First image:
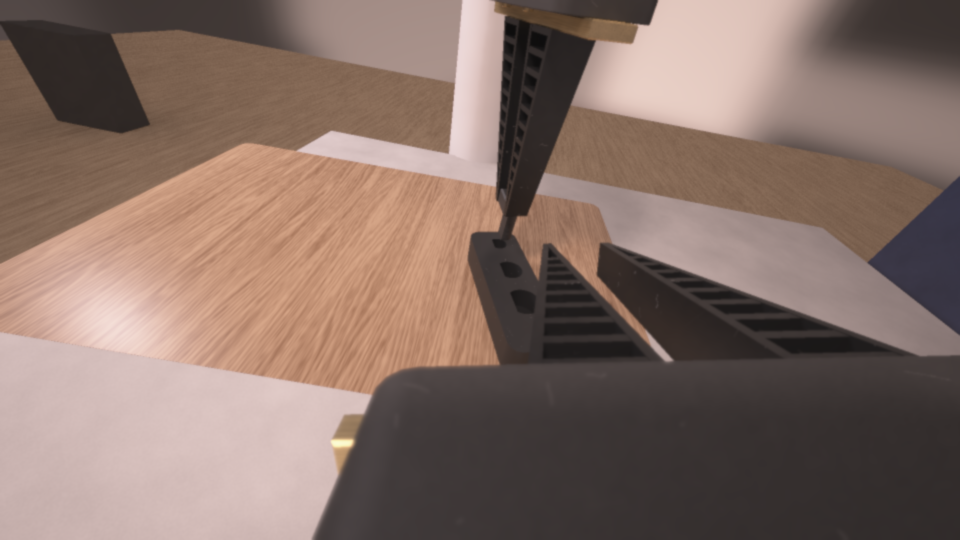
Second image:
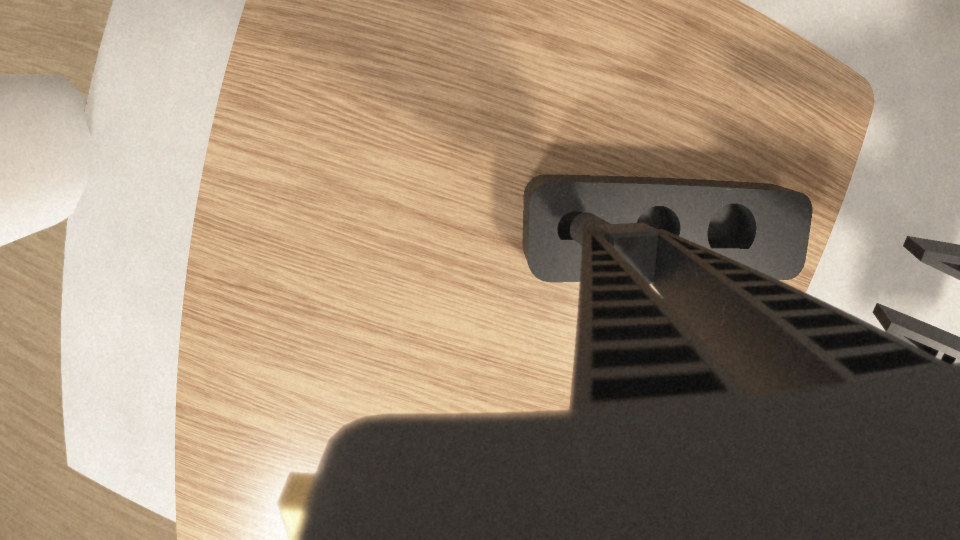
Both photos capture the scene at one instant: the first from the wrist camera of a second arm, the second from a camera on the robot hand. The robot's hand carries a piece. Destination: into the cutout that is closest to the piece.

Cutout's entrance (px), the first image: x=498, y=243
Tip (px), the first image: x=503, y=235
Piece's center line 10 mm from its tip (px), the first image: x=506, y=225
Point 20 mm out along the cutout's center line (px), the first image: x=503, y=221
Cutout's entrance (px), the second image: x=575, y=228
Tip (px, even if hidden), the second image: x=584, y=228
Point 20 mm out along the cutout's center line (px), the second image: x=586, y=242
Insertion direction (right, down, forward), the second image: [-0.02, -0.29, 0.96]
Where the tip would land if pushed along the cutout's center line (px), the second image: x=579, y=223
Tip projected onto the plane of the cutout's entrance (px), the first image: x=501, y=244
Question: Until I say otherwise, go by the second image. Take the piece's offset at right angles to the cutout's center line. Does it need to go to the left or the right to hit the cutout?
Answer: left
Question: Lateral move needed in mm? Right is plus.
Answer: -2 mm
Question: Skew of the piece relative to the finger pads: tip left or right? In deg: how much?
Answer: 11° left
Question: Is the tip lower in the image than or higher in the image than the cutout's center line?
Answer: Higher
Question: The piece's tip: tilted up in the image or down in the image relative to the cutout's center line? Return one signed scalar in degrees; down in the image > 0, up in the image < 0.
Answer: -1
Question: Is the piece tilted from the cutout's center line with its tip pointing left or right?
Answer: Left
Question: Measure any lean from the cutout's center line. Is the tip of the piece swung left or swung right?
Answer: It's swung left.
